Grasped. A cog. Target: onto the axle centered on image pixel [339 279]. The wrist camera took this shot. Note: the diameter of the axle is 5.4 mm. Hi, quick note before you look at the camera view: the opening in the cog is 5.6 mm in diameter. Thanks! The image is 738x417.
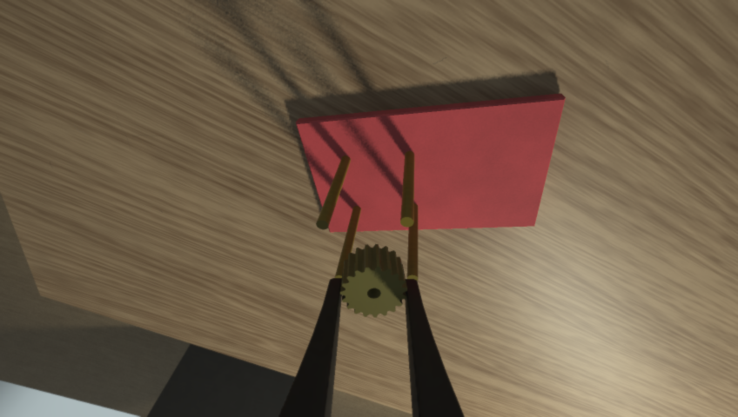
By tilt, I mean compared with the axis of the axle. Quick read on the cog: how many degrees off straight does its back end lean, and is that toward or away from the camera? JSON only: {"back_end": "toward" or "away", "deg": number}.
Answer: {"back_end": "toward", "deg": 13}

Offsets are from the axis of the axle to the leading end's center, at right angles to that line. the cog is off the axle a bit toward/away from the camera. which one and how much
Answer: toward, 18 mm

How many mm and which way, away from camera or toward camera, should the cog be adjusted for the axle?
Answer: 18 mm away from the camera.

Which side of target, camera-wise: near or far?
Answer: Near.

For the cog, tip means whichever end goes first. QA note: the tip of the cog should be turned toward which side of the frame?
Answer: Right

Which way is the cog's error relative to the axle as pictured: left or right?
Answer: Right

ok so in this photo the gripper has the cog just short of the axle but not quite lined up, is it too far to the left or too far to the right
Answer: too far to the right

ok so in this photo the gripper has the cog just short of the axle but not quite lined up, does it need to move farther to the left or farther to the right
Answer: farther to the left
